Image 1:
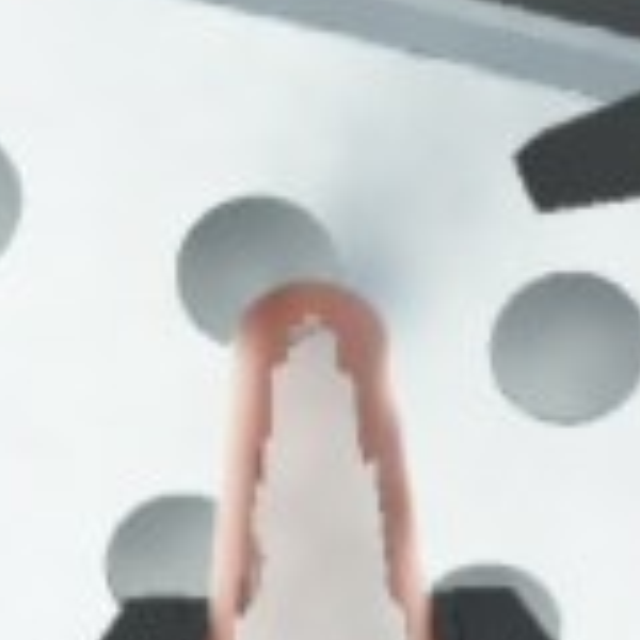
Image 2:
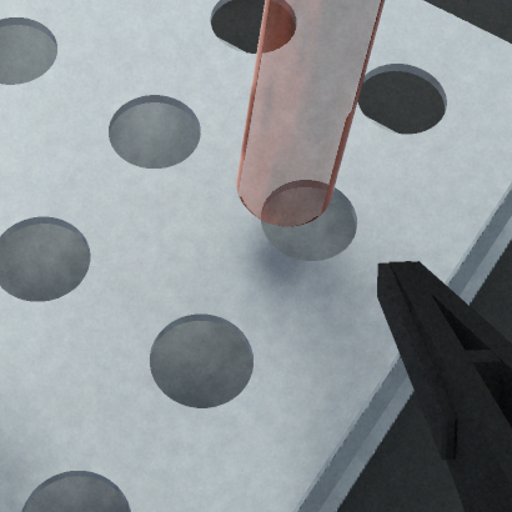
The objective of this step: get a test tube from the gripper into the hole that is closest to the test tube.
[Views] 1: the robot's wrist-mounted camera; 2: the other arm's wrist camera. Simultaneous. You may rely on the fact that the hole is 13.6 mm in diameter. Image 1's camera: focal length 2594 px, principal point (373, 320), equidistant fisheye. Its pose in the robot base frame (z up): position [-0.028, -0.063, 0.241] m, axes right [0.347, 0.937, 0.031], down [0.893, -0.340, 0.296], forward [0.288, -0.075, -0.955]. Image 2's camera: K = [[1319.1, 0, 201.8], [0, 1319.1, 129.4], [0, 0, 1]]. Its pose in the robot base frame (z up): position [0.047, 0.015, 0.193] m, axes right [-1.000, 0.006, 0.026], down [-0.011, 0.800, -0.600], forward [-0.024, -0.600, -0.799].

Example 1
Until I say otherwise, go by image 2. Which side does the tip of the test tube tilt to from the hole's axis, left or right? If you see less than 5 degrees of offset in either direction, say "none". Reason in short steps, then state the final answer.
Tip at (283, 189)
30 mm back along its center line: (314, 44)
If it were straight, that would be at (303, 40)
The difference has a component of 11.8 px right
At about 8.8 px/mm, that's 11.8 / 8.8 = 1.3 mm
Its back end leans asin(1.3 / 30) = 2° that way, so its tip points left
Answer: none

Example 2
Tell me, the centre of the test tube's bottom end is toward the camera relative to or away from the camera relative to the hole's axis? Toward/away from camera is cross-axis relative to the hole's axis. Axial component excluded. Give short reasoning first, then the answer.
Image 2: tip at (283, 189), hole at (309, 219)
Image 1: tip at (310, 356), hole at (257, 274)
Let g be the gap along the axis, d the offset away from image 2's camera, and s the offset to the right in image 2
s ≈ -4.0 mm
In image 2 it looks 3.3 mm out along the axis: 0.55 g + 0.83 d + 0.02 s = 3.3
In image 1 it looks 4.4 mm across the axis (right is positive): -0.97 d - 0.23 s = 4.4
Solving: g = 11.6 mm, d = -3.6 mm
Answer: Toward

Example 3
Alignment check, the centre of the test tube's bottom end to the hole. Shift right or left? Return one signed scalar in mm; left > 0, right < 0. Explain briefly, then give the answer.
Tip at (283, 189), hole at (309, 219)
Gap along the axis ≈ 11.6 mm
Pushed straight in, it lands at (277, 236)
Its miss has a component of 28.8 px left
Scale that way ≈ 7.17 px/mm
Offset = 28.8 / 7.17 = 4.0 mm
Answer: -4.0
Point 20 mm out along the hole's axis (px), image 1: (254, 349)
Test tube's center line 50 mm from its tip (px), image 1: (318, 578)
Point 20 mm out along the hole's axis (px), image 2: (323, 134)
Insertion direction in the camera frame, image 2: [-0.03, 0.60, 0.80]
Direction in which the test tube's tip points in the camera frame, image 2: [-0.07, 0.59, 0.81]
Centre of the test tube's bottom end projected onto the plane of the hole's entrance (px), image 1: (309, 312)

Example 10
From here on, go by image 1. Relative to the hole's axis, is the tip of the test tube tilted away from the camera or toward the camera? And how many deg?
Away, 3 degrees

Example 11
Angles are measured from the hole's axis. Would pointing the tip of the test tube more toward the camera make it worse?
No

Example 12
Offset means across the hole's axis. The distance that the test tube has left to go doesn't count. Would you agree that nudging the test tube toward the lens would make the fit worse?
No

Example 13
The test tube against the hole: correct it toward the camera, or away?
toward the camera
